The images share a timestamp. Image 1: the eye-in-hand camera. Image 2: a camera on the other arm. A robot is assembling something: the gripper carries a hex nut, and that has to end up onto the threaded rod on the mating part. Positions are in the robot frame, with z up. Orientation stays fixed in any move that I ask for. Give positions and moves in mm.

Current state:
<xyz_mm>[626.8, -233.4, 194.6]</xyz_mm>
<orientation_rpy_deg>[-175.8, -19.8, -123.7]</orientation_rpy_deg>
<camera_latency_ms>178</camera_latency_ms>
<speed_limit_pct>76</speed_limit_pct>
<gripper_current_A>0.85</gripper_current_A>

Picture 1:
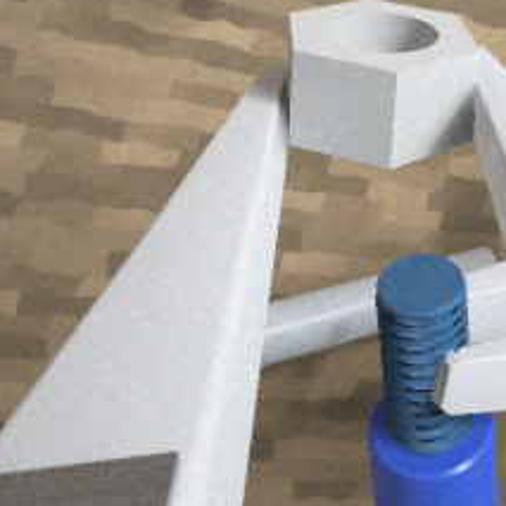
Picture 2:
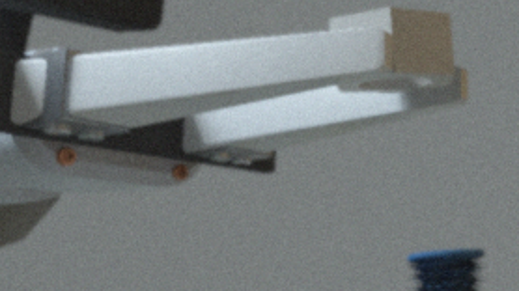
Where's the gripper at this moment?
[626.8, -233.4, 194.6]
